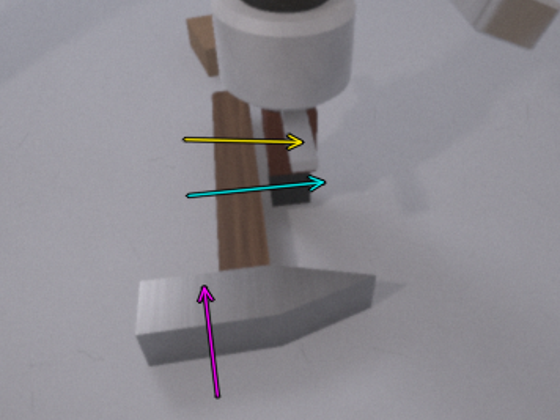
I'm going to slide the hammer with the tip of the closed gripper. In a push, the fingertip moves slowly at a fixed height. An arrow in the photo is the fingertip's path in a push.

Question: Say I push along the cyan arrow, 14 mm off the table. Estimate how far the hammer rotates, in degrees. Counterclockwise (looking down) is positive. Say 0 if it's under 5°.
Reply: -46
